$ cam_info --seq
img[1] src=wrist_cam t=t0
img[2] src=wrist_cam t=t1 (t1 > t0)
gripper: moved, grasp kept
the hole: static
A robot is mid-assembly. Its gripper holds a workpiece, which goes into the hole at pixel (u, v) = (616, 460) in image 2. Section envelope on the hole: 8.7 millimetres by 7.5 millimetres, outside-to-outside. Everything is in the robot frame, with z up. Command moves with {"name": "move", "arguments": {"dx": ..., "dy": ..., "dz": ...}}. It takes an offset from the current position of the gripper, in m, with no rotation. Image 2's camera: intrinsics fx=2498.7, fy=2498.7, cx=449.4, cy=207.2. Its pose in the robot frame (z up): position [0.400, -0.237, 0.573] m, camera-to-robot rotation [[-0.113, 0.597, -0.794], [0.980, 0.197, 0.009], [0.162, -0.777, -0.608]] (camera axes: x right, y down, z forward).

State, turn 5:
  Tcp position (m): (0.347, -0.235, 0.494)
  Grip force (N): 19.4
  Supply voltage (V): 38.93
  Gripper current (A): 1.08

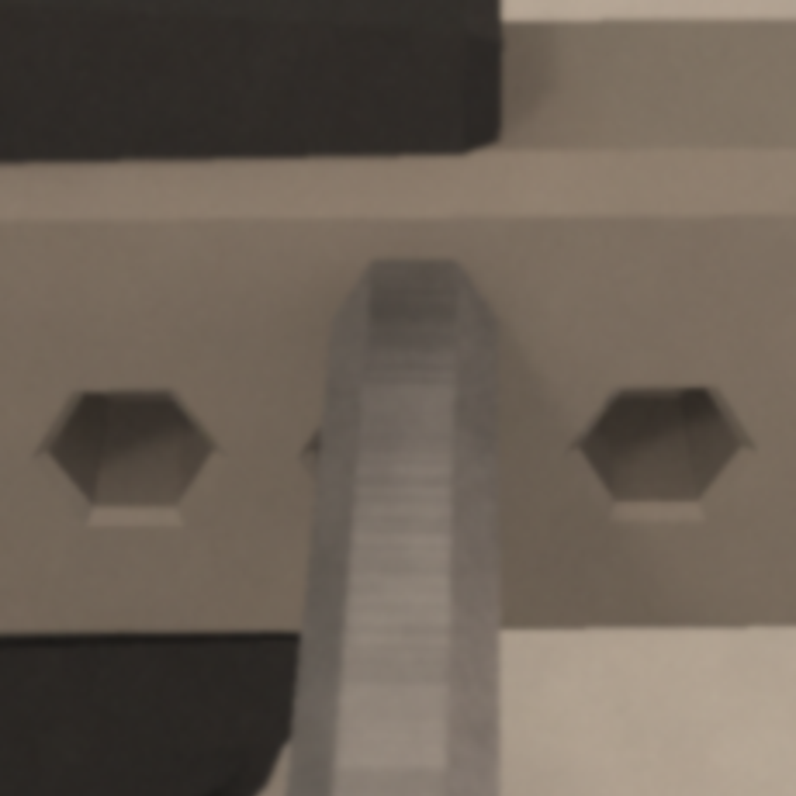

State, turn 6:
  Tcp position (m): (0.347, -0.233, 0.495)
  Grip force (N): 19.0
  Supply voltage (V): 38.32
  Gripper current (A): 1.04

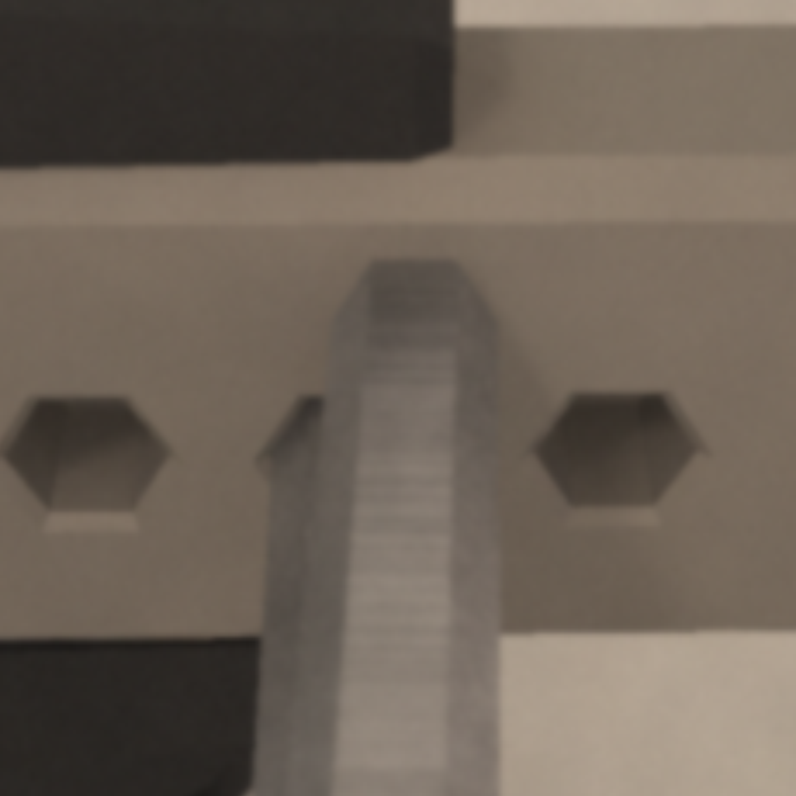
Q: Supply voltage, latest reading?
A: 38.32 V

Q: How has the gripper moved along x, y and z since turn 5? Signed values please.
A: (0.000, 0.002, 0.001)

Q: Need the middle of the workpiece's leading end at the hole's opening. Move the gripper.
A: {"name": "move", "arguments": {"dx": -0.001, "dy": 0.012, "dz": -0.008}}
